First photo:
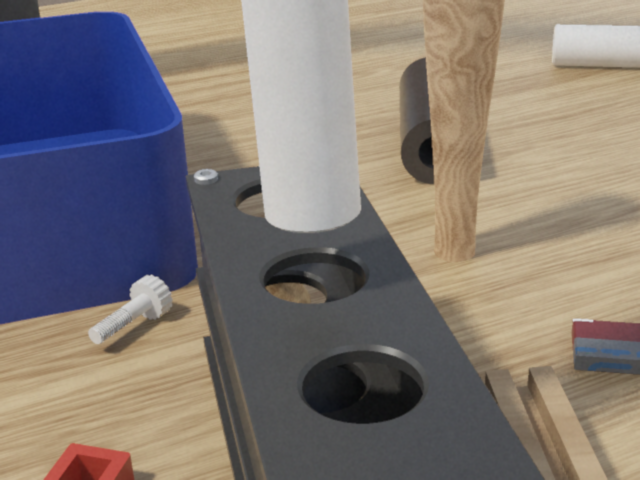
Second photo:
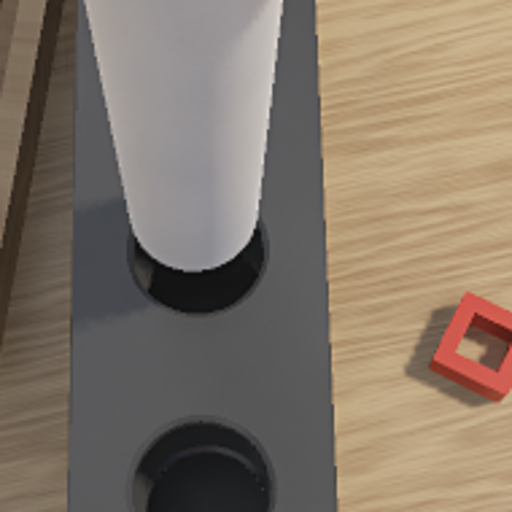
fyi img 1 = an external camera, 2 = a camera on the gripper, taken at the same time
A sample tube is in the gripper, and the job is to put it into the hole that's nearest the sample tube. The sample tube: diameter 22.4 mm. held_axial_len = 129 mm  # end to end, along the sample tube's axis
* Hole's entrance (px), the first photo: (314, 274)
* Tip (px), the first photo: (313, 214)
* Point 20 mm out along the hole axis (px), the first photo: (311, 200)
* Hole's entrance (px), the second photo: (197, 248)
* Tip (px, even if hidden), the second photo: (193, 210)
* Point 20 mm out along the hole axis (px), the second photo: (193, 212)
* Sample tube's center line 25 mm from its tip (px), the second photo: (191, 163)
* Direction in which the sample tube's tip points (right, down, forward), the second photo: [0.00, 0.25, 0.97]
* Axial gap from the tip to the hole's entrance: 17.0 mm
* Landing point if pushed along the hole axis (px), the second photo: (197, 241)
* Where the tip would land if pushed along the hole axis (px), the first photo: (315, 276)
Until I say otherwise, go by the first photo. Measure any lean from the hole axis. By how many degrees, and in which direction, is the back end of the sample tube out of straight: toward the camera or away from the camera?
3°, away from the camera
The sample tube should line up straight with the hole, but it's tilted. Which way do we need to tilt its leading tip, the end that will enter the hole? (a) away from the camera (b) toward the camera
a
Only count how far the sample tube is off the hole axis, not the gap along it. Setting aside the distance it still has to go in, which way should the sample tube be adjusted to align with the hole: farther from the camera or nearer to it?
Farther
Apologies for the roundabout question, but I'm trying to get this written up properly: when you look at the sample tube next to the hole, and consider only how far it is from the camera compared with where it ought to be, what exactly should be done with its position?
Move it farther from the camera
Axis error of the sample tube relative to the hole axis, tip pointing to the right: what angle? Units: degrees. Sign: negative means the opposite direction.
2
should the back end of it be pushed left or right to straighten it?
right
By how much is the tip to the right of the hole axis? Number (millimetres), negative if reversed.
0.3
